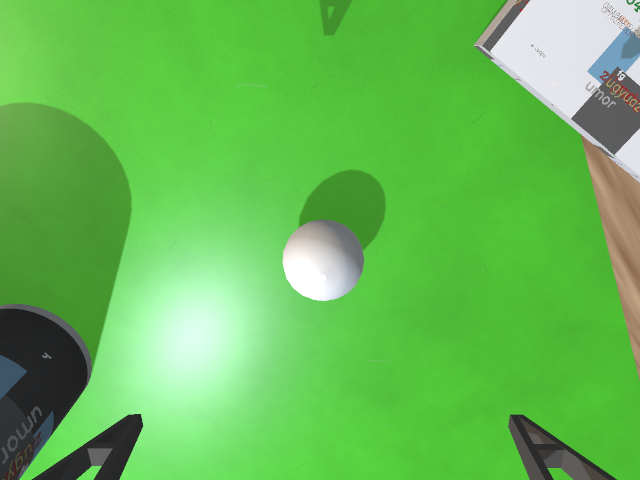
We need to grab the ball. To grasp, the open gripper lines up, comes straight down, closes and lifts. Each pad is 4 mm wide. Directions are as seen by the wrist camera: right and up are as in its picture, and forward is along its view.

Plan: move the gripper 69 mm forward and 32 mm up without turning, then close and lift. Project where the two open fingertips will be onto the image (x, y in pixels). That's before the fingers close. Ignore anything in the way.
[202, 281] and [442, 278]

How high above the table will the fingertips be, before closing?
39 mm

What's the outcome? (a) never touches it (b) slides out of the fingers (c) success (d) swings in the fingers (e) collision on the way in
a

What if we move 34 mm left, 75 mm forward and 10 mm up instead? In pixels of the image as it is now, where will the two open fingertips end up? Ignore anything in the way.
[125, 330] and [356, 329]

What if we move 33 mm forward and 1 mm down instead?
[177, 386] and [470, 386]

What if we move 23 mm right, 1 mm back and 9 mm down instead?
[226, 455] and [598, 457]

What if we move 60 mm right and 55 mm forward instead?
[353, 367] and [614, 366]

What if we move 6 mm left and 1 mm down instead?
[118, 425] and [485, 425]

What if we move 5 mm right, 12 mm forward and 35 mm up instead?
[175, 286] and [512, 283]
